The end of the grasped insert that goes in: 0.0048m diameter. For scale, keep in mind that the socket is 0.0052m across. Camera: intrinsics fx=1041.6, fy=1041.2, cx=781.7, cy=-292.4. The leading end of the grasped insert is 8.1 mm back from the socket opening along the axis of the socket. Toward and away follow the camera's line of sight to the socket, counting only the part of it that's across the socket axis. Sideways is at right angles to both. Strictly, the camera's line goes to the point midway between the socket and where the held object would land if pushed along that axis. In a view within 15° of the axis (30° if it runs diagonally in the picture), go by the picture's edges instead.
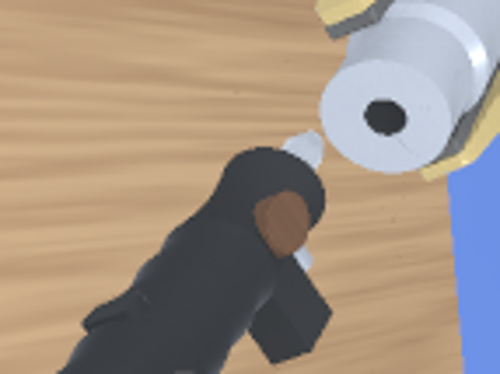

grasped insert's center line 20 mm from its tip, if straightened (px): (225, 268)
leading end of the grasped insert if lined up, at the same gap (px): (360, 159)
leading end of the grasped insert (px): (312, 140)
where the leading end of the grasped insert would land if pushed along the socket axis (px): (339, 99)
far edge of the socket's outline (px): (376, 131)
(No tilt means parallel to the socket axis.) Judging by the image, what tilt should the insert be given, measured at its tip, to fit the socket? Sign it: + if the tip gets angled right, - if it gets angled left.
-2°
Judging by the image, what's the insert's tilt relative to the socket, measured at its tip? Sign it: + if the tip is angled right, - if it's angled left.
2°
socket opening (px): (385, 117)
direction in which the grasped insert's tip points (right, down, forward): [0.06, -0.27, 0.96]
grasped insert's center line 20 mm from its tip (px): (217, 267)
